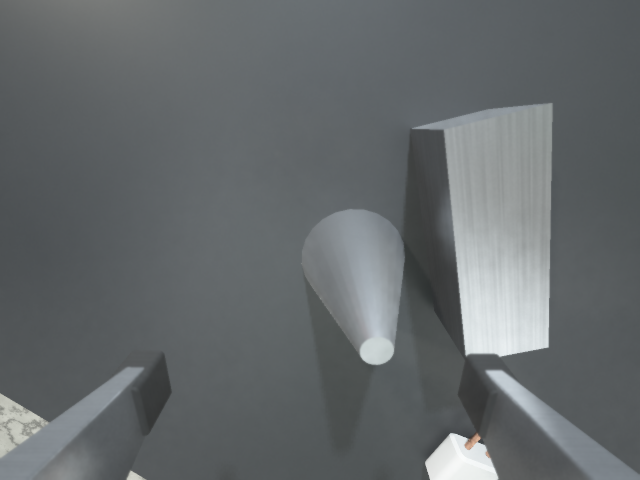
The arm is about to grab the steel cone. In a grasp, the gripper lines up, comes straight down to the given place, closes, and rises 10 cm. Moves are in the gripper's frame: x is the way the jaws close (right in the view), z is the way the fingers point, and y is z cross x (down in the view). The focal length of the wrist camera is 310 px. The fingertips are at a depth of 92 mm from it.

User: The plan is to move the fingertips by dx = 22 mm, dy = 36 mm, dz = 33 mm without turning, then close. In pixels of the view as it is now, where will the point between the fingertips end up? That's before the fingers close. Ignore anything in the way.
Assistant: [365, 382]

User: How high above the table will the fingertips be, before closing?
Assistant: 64 mm

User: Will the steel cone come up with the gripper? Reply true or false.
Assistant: false
